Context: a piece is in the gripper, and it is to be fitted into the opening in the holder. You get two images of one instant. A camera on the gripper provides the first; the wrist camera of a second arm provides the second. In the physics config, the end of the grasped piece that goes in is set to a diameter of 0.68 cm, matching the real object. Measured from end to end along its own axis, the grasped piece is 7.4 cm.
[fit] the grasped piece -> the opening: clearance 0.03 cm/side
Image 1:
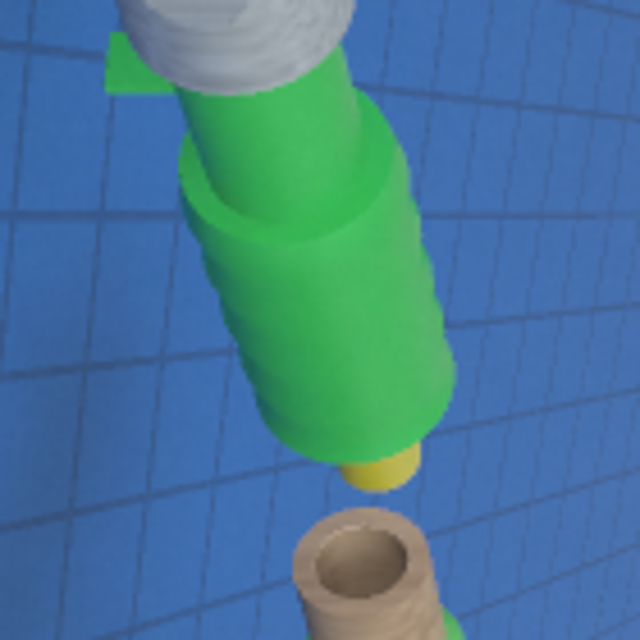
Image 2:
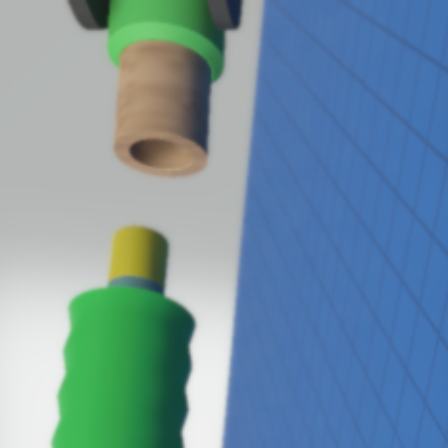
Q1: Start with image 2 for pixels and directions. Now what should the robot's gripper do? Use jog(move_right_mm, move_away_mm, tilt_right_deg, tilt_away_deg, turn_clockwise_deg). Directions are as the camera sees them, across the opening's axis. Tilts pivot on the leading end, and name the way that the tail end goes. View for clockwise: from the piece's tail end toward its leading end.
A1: jog(1.7, -3.2, 2, 9, 0)
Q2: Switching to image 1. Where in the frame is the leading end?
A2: [378, 456]
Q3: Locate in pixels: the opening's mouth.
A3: [361, 561]
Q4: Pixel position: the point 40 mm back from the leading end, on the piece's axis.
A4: [272, 113]
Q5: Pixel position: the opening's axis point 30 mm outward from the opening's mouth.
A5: [297, 295]
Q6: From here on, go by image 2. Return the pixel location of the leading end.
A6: [141, 240]
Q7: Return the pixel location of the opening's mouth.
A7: [161, 155]
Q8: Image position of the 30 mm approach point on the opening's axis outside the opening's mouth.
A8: [147, 392]
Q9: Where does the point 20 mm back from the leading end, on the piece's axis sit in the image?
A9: [125, 389]
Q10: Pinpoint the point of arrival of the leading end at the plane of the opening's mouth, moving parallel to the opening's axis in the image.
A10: [145, 165]
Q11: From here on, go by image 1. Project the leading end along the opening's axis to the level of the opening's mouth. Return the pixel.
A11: [396, 536]
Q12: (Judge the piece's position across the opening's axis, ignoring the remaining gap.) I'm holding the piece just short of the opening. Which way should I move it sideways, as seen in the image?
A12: Left.
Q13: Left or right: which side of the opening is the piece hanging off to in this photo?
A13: right
